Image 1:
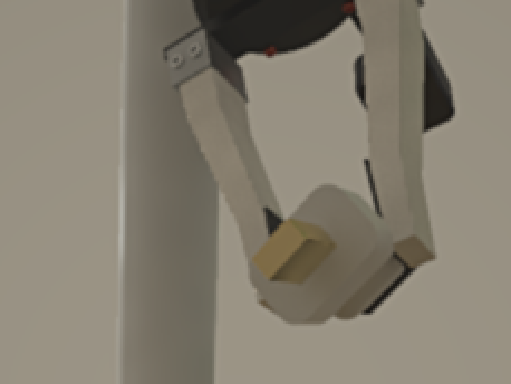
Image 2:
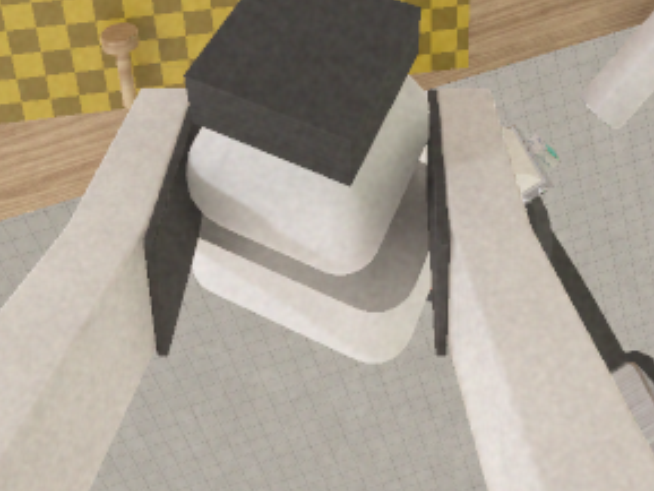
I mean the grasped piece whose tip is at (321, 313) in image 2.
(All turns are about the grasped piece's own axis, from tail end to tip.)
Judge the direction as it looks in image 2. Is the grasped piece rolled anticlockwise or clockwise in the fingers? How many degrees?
Clockwise, 23°

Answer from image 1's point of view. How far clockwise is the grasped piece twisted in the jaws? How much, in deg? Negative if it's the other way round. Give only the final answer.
-23

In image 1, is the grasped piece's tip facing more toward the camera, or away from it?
Toward

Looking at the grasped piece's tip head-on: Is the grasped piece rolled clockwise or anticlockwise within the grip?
Anticlockwise
